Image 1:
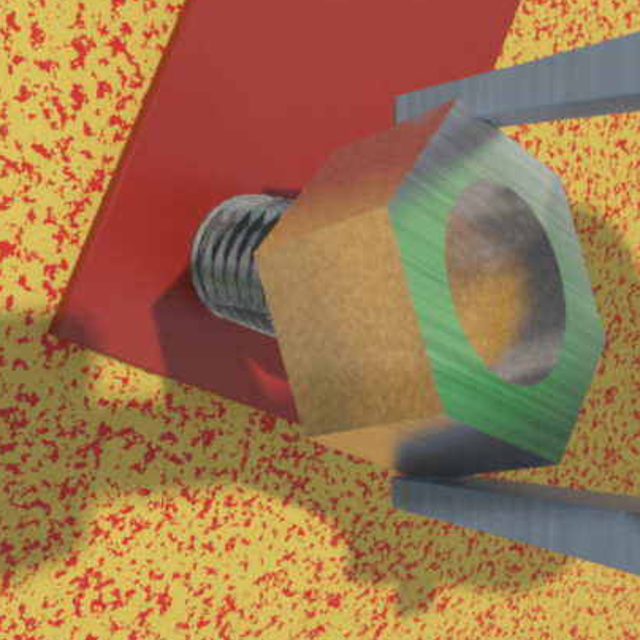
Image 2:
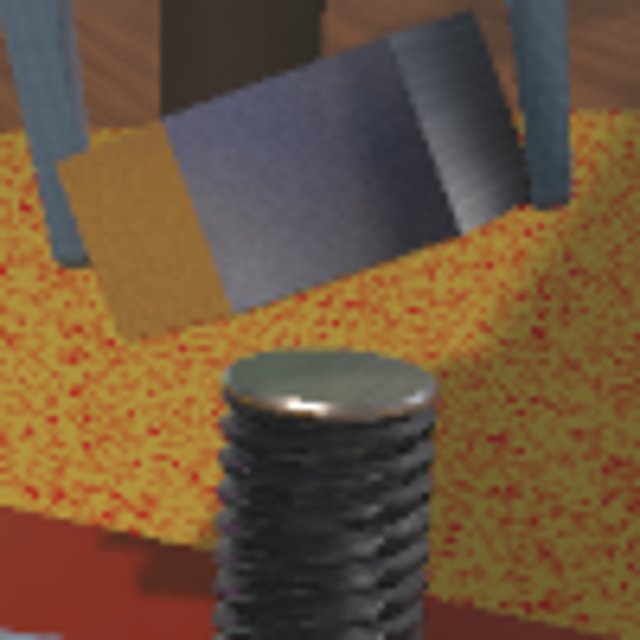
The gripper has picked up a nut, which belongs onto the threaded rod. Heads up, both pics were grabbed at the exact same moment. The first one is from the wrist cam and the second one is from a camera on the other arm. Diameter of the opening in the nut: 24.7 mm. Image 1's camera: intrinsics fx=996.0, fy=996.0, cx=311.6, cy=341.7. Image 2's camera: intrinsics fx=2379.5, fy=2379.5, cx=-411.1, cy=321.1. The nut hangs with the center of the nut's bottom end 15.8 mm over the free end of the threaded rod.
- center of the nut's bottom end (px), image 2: [328, 272]
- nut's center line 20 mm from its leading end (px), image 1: [506, 282]

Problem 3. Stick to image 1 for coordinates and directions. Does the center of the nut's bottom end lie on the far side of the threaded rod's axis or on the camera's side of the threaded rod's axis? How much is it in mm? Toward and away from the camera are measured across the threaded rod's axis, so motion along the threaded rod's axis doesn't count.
camera's side, 15.3 mm

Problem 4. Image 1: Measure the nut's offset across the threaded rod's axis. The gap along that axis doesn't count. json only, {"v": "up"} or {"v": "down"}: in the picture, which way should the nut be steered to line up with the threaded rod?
{"v": "up"}
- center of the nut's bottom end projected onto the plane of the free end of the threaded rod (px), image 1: [305, 295]
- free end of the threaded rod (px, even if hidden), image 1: [387, 295]
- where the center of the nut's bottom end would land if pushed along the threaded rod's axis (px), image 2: [322, 417]
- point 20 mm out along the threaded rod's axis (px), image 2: [337, 199]
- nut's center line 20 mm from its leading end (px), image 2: [261, 91]
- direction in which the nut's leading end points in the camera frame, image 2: [0.34, 0.94, -0.03]
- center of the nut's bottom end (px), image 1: [377, 317]
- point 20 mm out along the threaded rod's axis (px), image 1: [483, 321]

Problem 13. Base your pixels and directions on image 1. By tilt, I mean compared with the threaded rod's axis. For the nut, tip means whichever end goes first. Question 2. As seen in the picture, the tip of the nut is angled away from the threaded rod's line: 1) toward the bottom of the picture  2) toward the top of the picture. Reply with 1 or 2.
1

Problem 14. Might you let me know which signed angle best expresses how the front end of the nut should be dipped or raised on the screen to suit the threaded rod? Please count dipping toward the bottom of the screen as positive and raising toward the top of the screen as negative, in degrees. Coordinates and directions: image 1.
-24°
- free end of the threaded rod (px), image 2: [328, 375]

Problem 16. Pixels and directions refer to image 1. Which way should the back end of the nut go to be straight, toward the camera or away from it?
Toward the camera, by 5°.

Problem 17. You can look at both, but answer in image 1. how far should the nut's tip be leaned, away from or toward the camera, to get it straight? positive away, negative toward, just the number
+5°
